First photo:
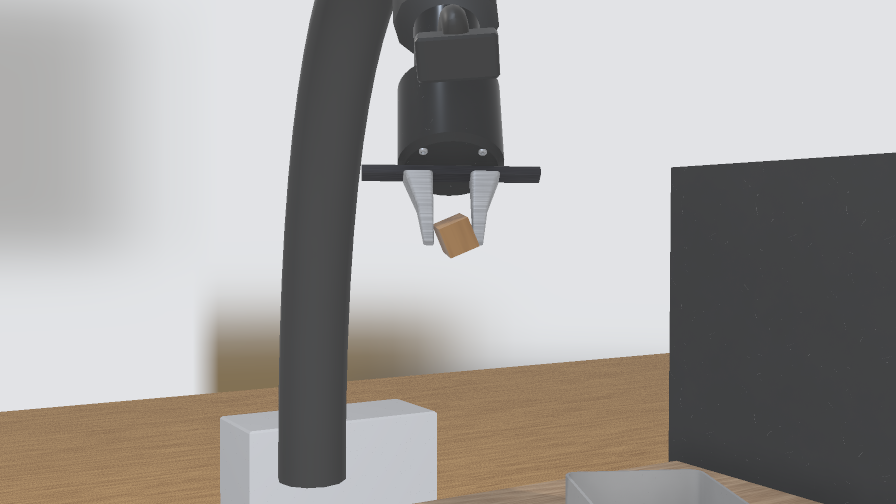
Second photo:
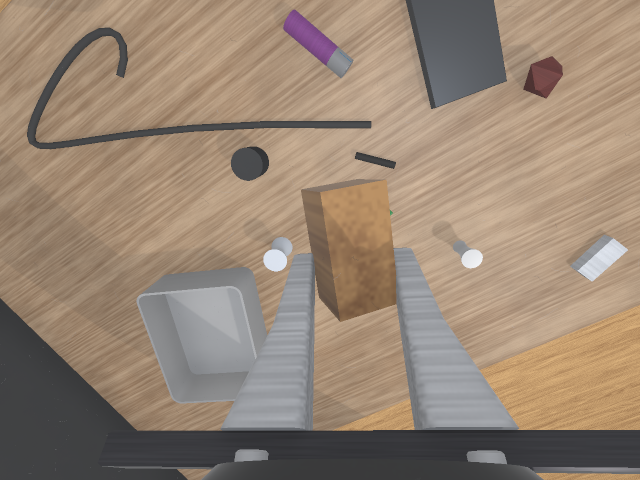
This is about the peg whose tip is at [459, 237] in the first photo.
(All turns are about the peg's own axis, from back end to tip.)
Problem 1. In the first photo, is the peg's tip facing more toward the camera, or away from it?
toward
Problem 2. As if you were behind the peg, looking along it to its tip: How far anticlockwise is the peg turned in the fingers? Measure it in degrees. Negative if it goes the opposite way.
-23
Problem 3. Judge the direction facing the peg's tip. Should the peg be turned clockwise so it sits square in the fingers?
yes
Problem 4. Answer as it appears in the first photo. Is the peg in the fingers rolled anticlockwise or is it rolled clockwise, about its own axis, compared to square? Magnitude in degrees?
anticlockwise, 23 degrees
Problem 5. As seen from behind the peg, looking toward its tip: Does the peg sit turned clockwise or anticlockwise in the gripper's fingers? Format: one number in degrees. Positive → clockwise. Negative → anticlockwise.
+23
